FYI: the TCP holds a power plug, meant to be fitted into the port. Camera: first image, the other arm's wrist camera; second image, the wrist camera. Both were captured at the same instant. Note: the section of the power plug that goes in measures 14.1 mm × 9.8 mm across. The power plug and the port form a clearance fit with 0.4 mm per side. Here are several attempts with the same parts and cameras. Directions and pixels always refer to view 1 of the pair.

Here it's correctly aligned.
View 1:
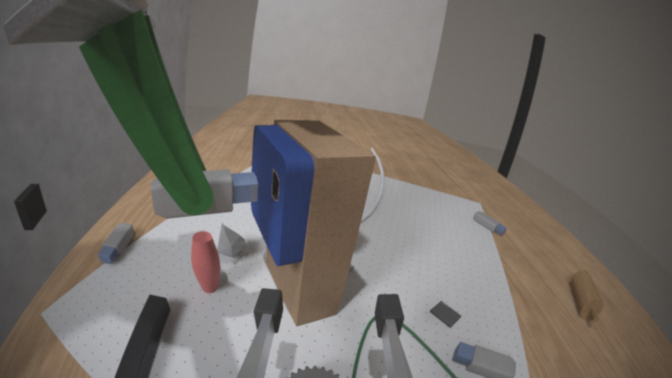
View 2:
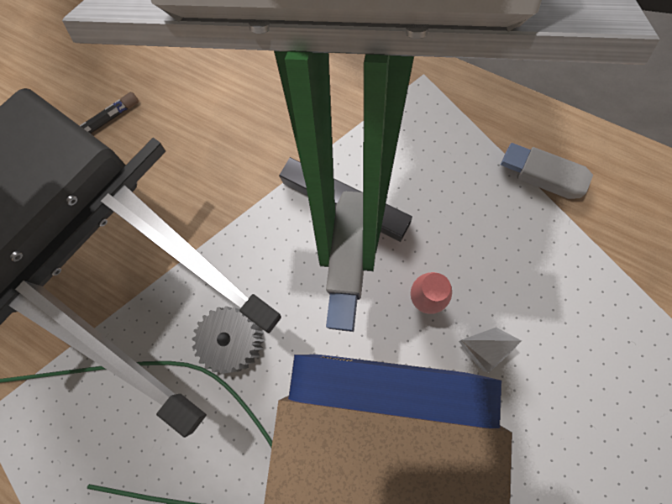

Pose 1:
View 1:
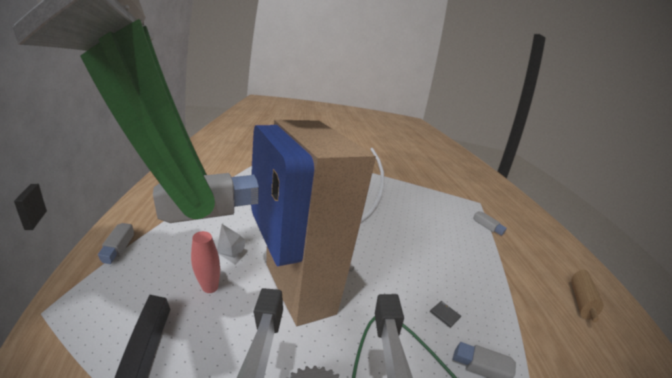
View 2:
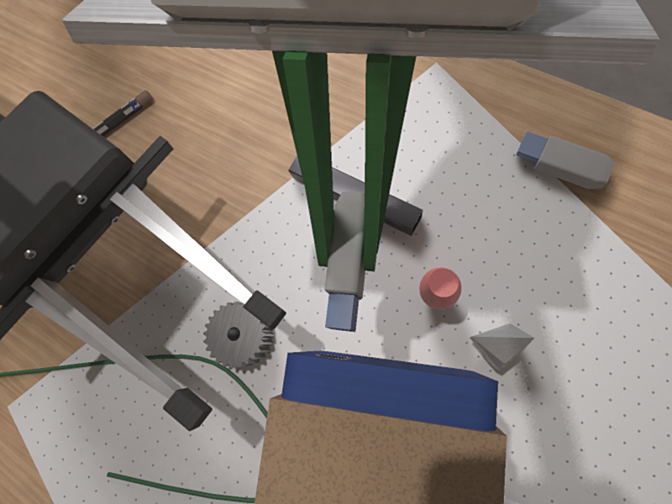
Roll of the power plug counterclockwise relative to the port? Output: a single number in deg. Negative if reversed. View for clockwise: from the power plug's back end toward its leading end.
-1
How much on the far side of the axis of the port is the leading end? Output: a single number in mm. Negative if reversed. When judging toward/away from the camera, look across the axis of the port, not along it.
+2.0
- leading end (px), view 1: (256,190)
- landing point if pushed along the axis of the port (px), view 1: (274,189)
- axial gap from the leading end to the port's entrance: 10.0 mm

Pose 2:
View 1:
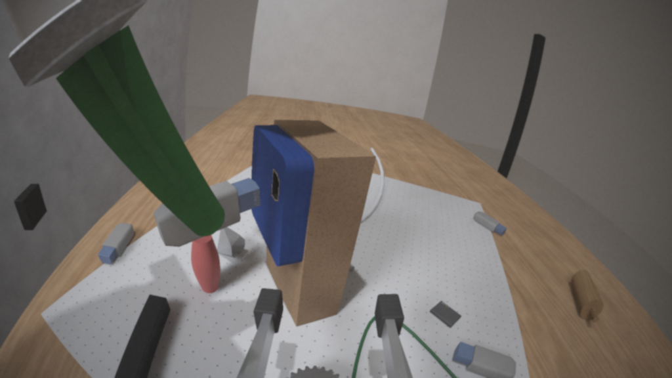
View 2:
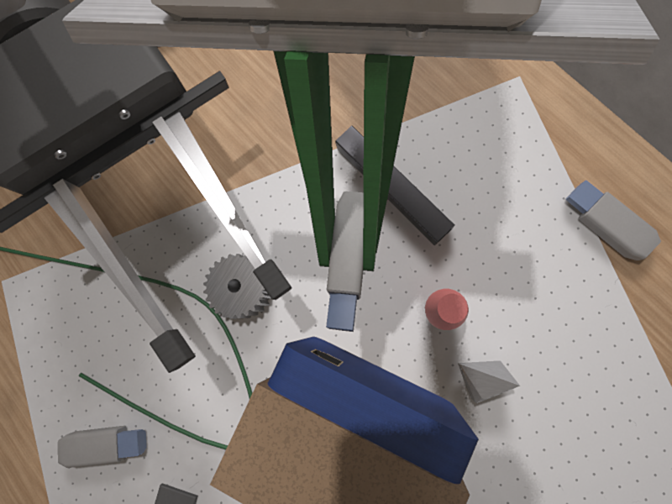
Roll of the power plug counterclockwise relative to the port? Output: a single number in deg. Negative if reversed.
+1
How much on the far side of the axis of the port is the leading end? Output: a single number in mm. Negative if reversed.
+1.2
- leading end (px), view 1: (255,193)
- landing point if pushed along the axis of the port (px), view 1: (275,191)
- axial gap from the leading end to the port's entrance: 10.9 mm

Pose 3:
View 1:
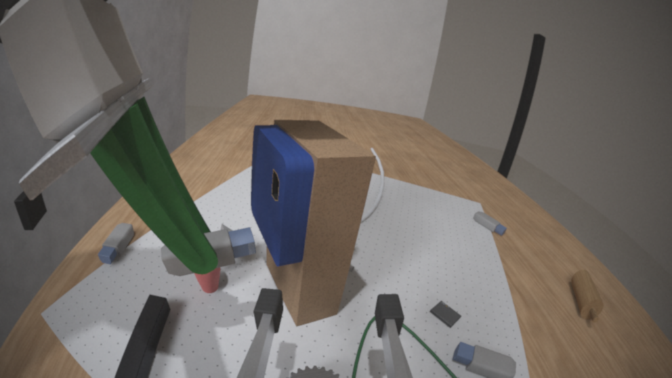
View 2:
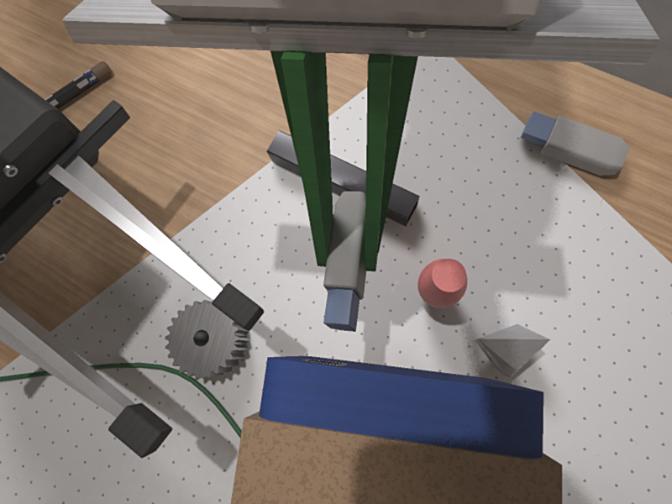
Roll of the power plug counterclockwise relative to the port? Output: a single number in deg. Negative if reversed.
-8
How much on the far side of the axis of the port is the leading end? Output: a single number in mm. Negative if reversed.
+18.1
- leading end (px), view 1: (253,241)
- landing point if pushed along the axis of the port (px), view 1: (272,238)
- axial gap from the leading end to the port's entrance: 11.9 mm

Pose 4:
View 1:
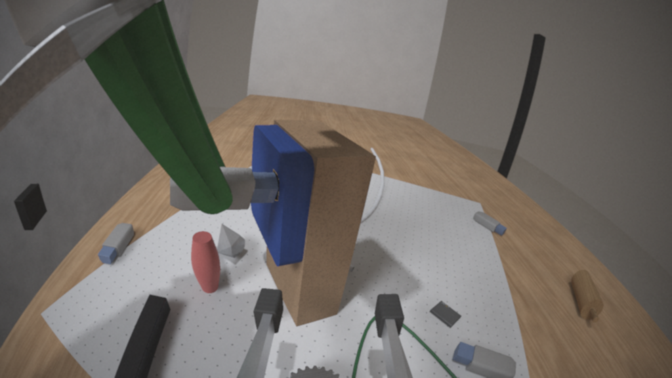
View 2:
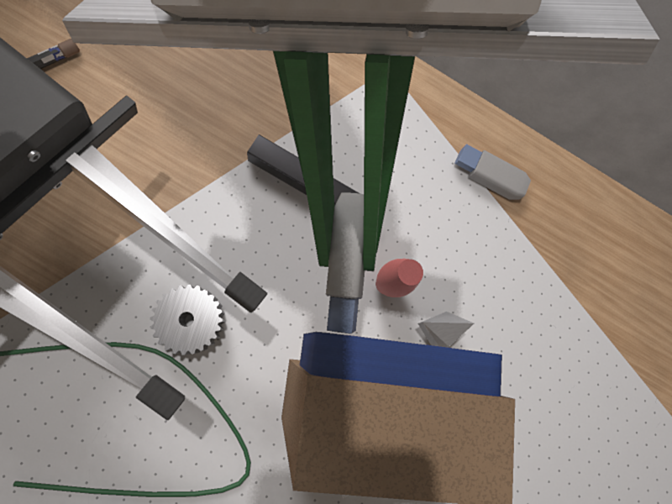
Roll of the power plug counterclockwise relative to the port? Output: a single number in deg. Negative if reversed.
-17
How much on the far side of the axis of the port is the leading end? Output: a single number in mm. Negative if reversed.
-2.0
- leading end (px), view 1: (273,189)
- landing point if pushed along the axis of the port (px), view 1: (276,188)
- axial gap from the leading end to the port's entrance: 1.7 mm
